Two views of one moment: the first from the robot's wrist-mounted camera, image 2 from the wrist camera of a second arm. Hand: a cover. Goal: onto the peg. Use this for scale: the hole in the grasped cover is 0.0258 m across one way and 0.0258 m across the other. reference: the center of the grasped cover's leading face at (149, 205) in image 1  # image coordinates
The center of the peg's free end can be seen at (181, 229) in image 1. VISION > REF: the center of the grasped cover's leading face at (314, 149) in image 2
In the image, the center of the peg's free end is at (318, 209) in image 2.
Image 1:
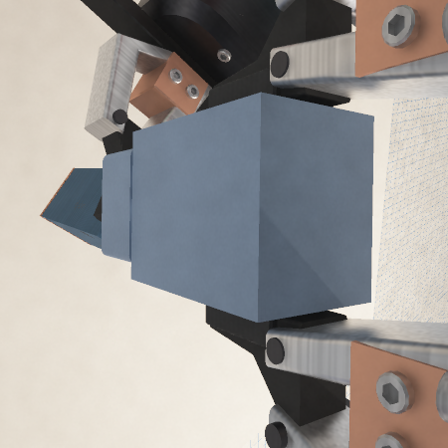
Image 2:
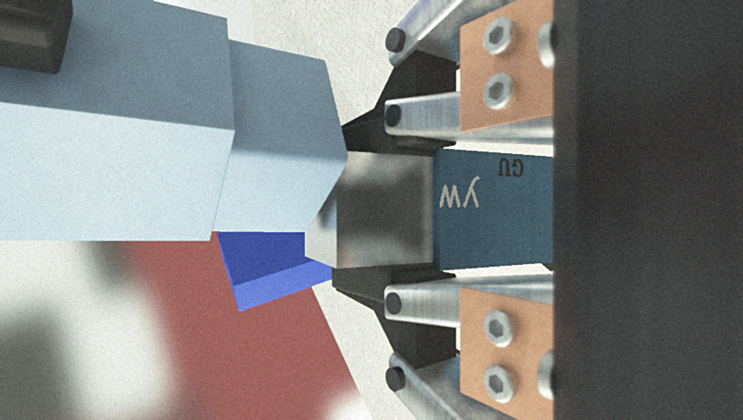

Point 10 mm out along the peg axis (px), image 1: (197, 232)
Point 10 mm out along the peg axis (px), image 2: (275, 209)
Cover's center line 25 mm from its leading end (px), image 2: (197, 136)
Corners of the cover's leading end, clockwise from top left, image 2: (325, 55), (350, 160), (305, 235), (290, 141)
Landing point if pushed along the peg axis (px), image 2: (319, 149)
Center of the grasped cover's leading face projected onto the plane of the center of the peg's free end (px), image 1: (148, 205)
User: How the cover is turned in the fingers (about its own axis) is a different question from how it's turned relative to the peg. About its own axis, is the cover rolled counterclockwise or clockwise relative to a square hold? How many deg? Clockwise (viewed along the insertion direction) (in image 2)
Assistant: 0°
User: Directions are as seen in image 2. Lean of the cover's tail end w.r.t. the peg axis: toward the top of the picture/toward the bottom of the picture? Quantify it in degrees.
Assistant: 2° up
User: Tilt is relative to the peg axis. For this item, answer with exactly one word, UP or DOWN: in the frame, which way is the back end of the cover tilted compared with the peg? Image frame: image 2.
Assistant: UP
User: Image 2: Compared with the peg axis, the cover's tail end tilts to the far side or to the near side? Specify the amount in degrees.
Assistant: 3° to the near side
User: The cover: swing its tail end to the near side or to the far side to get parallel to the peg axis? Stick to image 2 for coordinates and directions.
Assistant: Far side
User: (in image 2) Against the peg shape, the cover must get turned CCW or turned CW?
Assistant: CW
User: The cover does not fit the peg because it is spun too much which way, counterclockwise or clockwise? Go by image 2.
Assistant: counterclockwise
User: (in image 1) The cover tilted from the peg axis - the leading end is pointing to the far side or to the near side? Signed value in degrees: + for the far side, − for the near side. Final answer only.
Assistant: 1
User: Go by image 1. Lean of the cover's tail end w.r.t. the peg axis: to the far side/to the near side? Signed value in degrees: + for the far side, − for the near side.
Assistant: -1
